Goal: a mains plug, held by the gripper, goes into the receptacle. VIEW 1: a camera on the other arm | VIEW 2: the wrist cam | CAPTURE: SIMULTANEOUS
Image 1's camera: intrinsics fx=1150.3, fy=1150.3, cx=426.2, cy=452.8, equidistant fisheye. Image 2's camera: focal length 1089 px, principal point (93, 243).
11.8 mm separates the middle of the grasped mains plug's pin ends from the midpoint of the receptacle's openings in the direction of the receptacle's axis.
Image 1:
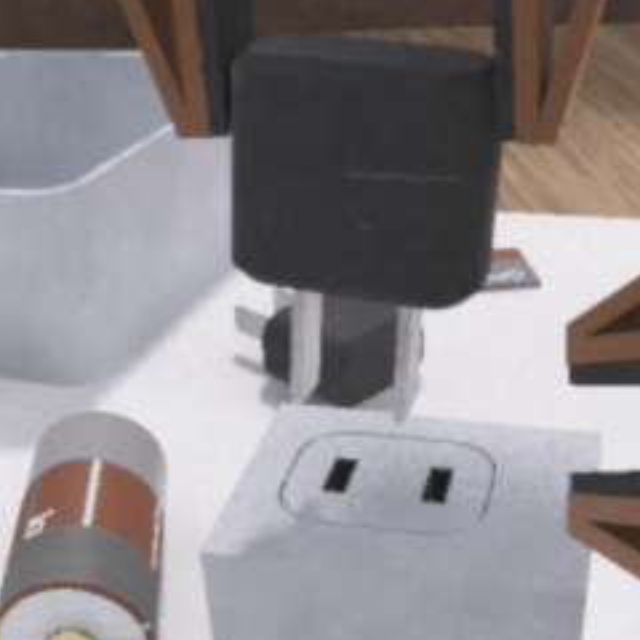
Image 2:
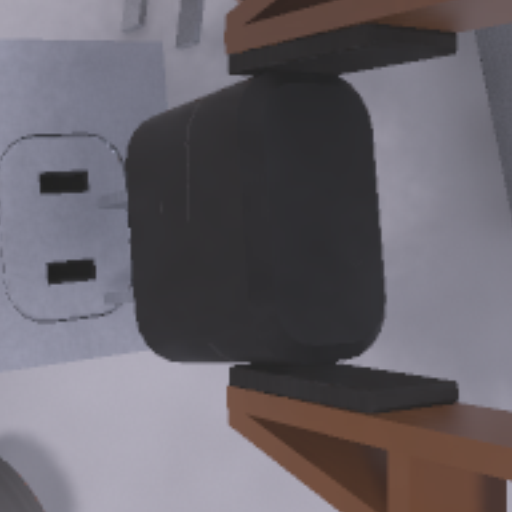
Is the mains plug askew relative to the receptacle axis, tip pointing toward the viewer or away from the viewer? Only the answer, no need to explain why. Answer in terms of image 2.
Away
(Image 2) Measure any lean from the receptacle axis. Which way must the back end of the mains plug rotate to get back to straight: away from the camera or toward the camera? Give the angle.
Away from the camera, 2.7°
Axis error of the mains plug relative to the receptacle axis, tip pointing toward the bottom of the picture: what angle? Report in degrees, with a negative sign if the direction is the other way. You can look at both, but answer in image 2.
3.6
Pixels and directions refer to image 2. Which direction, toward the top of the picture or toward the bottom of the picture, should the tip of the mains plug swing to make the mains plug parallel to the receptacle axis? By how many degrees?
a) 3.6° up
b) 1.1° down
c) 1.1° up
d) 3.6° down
a
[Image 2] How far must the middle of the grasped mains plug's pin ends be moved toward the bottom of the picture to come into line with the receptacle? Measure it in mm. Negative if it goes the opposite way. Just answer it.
-3.8
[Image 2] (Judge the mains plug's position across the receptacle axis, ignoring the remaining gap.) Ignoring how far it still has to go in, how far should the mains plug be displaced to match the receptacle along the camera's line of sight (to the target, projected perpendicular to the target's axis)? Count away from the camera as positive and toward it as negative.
-1.3 mm
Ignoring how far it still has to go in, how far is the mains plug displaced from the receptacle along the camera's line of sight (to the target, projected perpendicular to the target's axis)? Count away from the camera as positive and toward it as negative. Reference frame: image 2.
+1.3 mm
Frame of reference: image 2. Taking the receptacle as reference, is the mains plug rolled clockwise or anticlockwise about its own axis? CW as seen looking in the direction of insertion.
Clockwise
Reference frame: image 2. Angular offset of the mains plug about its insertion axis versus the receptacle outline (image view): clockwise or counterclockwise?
clockwise
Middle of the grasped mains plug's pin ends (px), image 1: (354, 402)
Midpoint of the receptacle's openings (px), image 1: (388, 479)
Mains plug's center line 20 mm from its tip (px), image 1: (361, 249)
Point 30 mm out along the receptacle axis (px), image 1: (384, 263)
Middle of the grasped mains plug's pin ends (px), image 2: (120, 250)
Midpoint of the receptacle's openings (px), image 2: (67, 226)
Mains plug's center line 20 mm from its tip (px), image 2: (199, 235)
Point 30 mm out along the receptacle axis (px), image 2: (187, 215)
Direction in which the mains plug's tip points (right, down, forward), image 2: [-0.45, 0.09, 0.89]
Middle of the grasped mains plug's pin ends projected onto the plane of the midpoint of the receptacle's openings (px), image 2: (78, 252)
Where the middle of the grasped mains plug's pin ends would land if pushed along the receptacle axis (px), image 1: (357, 482)
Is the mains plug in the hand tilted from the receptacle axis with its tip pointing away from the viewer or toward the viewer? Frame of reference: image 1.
Toward
